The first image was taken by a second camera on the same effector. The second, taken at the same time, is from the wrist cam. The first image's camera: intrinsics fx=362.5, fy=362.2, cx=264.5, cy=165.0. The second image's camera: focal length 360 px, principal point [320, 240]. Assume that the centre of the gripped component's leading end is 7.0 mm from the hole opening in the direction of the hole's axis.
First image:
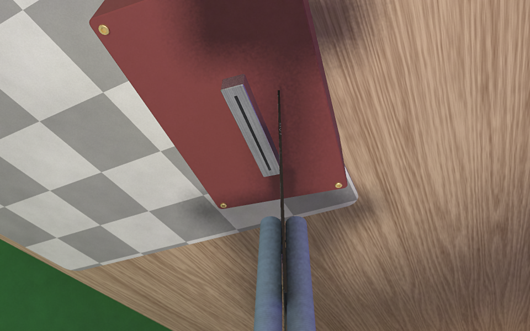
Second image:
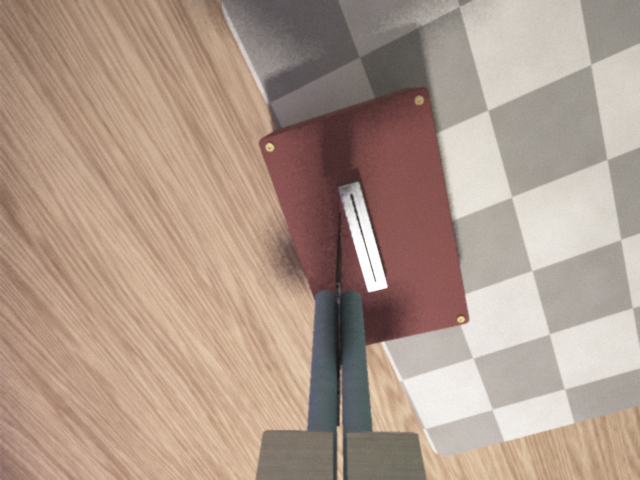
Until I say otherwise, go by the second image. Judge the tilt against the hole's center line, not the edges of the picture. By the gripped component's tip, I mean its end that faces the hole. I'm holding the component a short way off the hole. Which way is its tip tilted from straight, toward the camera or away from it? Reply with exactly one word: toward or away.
away
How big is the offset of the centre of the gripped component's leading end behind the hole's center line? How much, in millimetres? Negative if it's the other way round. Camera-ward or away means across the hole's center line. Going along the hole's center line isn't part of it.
8
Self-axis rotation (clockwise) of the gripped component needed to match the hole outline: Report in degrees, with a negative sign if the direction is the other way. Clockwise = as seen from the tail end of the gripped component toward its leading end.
-15
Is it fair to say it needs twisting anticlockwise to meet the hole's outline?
Yes
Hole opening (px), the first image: [254, 136]
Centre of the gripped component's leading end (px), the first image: [279, 132]
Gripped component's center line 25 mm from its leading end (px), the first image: [280, 174]
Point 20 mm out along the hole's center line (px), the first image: [252, 165]
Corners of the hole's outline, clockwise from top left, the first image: [234, 97], [237, 96], [271, 169], [268, 169]
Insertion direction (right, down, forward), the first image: [0.02, -0.74, 0.67]
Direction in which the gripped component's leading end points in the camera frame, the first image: [0.00, -0.79, 0.61]
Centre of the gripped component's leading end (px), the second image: [340, 261]
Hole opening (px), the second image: [364, 240]
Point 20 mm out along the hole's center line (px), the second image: [367, 255]
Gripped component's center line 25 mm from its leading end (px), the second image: [340, 279]
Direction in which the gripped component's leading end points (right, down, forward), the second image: [0.06, -0.30, 0.95]
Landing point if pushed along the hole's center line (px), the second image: [340, 255]
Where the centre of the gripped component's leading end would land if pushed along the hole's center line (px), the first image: [279, 123]
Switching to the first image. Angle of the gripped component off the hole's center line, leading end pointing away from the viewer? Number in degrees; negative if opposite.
-5
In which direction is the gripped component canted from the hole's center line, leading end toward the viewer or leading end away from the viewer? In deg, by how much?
5° toward
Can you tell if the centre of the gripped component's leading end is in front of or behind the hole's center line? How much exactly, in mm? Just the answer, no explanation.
10 mm in front
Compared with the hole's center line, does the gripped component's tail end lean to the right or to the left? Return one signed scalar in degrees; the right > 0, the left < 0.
1
